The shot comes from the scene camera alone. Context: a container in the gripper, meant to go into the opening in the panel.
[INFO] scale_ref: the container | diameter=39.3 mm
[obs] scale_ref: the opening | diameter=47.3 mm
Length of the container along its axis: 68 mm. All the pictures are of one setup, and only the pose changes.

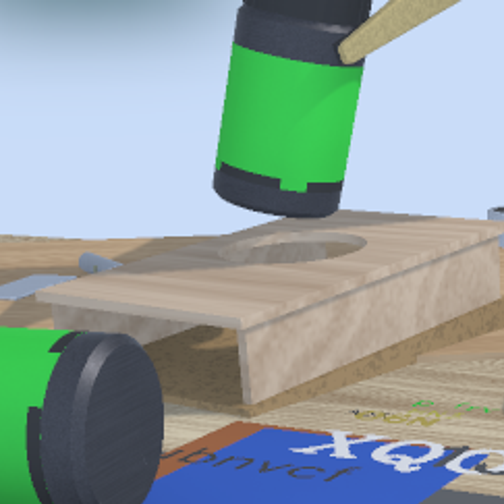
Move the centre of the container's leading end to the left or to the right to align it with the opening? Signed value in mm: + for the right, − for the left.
4.3
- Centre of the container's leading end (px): (274, 202)

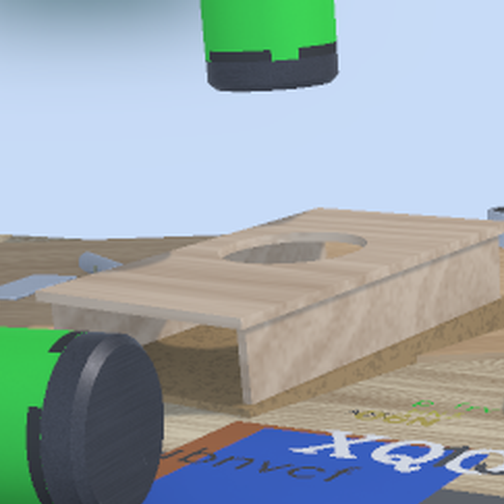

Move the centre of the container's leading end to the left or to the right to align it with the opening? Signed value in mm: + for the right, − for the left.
1.7
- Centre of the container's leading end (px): (273, 84)

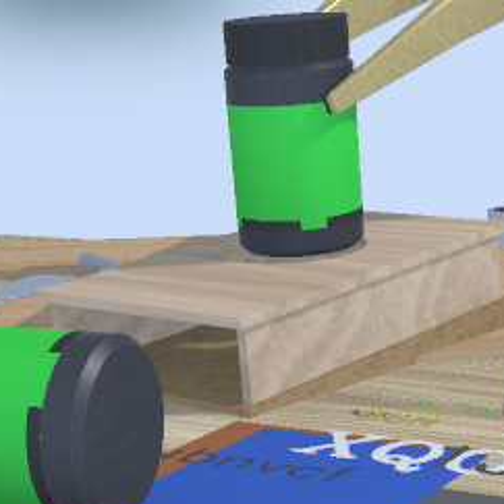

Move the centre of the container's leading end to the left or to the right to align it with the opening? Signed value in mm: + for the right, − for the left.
-3.2
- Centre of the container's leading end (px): (302, 244)

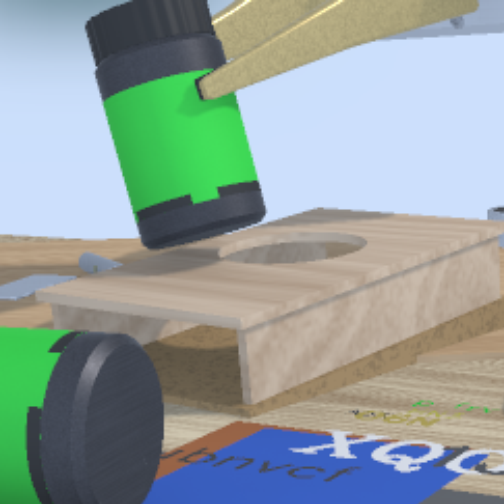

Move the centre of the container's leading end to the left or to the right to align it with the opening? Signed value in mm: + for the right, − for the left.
26.1
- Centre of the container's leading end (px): (206, 235)

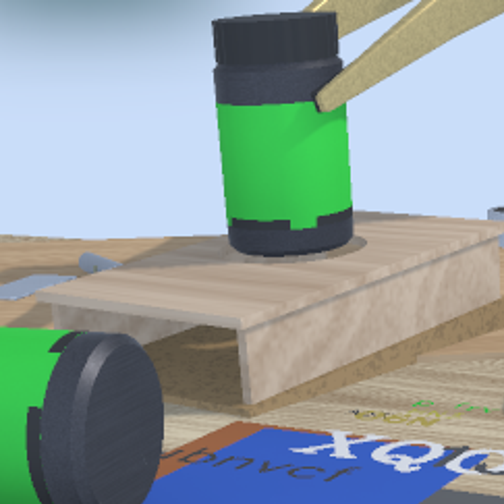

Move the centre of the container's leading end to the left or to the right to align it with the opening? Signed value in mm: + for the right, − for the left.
0.0
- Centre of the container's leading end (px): (292, 244)

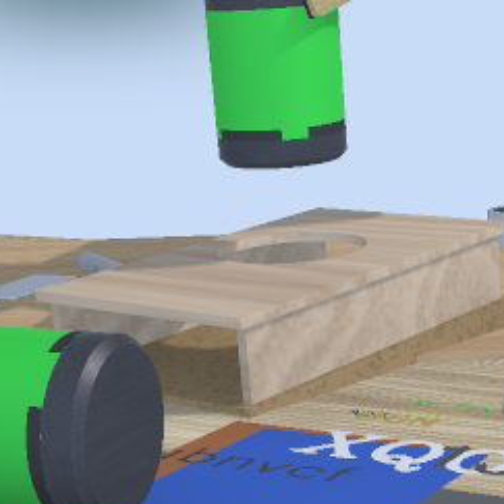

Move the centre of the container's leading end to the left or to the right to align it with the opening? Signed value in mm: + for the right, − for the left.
0.5
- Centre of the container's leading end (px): (283, 159)

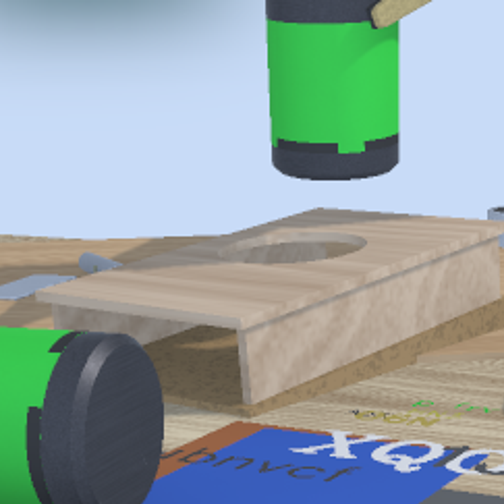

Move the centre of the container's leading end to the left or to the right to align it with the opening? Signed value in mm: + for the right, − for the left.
-15.4
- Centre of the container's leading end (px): (336, 168)
